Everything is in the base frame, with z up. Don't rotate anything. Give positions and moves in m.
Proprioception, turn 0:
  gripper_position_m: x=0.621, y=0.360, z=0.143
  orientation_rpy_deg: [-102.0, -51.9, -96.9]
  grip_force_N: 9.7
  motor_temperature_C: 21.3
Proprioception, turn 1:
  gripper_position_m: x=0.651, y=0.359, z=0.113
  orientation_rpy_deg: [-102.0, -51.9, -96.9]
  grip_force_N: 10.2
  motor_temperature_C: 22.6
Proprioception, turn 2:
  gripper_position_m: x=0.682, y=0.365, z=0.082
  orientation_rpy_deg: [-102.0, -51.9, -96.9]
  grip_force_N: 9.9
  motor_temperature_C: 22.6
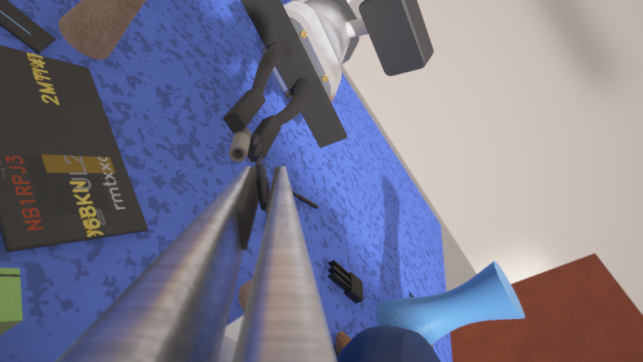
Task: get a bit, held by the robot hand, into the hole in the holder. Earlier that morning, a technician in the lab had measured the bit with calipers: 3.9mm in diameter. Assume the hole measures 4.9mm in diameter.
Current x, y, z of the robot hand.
x=0.682, y=0.365, z=0.082
